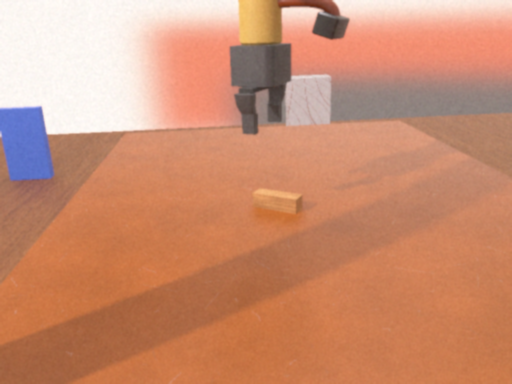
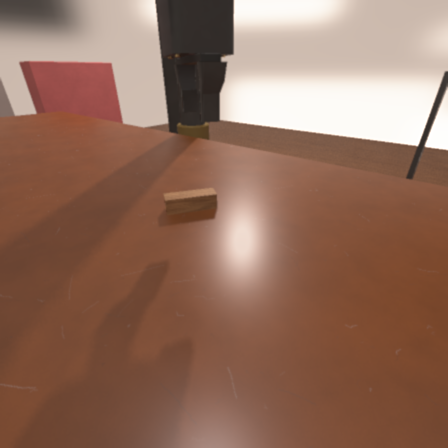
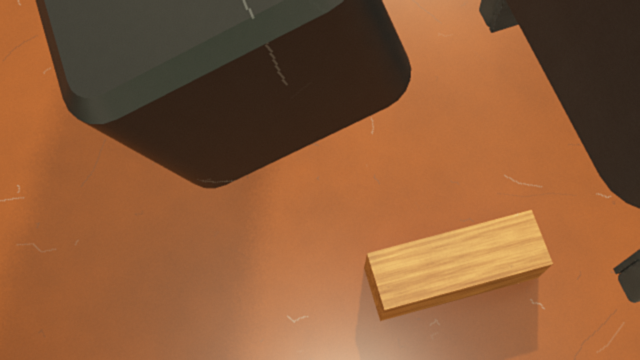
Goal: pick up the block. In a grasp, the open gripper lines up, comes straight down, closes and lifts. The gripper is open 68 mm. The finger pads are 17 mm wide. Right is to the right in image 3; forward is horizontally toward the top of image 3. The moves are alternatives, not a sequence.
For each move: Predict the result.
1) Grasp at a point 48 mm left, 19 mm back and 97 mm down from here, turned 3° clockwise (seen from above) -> It's held firmly, and lifts cleanly.
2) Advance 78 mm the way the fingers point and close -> The fingers miss it, and close on air.
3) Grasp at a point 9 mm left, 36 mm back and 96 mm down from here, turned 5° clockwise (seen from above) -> A finger hits the block on the way in.
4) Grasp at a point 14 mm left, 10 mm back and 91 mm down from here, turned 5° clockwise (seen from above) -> It's held firmly, and lifts cleanly.
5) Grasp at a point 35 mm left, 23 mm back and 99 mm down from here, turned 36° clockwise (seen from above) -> It's held firmly, and lifts cleanly.
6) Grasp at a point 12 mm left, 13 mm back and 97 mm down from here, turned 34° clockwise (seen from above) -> It's held firmly, and lifts cleanly.
